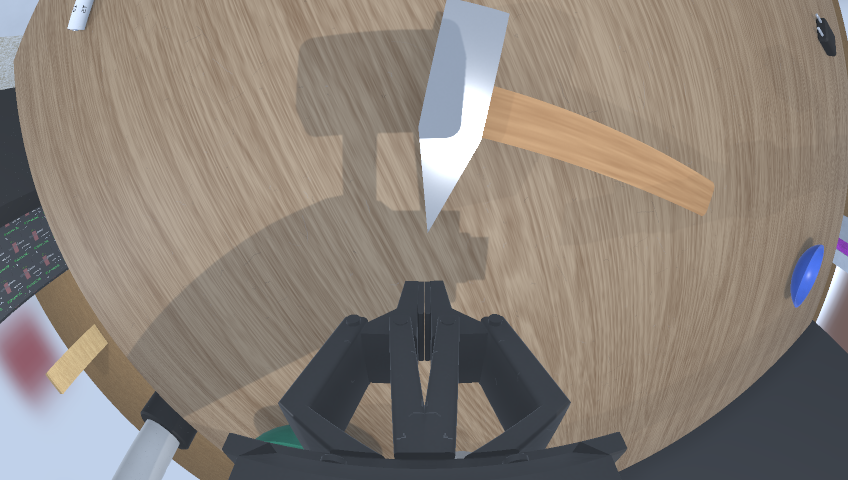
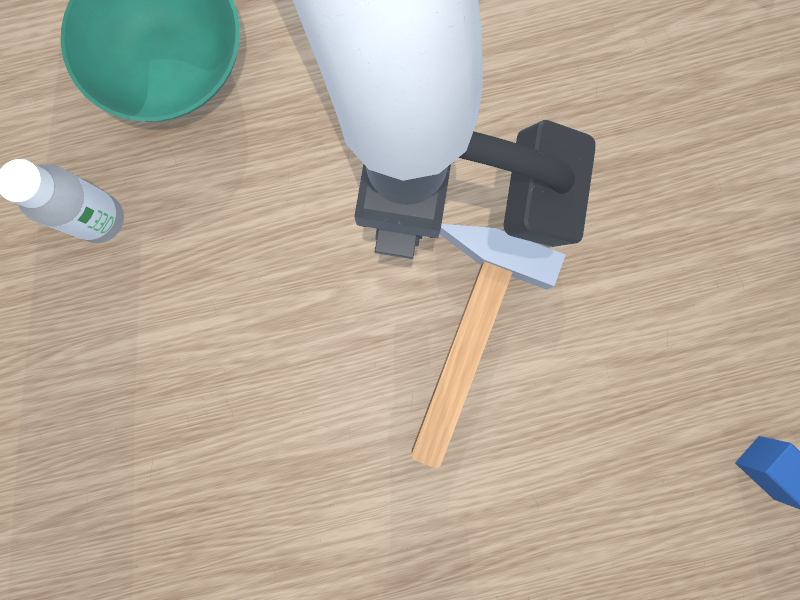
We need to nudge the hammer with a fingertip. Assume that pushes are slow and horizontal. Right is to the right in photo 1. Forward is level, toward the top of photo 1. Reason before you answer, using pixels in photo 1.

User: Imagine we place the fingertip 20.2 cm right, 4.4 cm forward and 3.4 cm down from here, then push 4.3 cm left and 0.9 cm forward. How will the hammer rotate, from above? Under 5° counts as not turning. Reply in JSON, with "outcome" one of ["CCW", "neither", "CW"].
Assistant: Center of mass: (474, 102)
Path: (718, 200) to (685, 182)
The line of the push goes through the center of mass.
That leaves almost no lever to turn it.
Answer: {"outcome": "neither"}
